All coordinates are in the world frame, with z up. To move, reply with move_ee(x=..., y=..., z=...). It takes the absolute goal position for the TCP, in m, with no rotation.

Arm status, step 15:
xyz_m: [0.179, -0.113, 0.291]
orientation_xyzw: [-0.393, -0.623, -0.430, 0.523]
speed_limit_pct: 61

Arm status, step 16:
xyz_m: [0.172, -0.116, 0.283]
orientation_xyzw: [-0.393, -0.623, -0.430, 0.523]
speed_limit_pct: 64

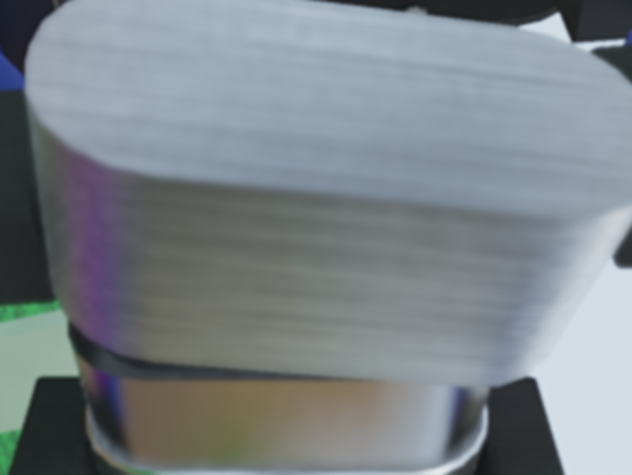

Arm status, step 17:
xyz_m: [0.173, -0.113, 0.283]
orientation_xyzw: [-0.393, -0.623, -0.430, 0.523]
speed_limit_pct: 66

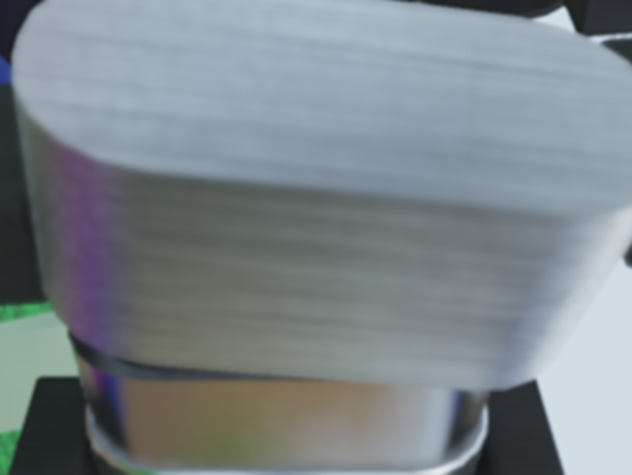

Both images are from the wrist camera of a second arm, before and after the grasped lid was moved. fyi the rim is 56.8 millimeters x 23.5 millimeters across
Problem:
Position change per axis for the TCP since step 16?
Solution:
[0.001, 0.003, 0.000]
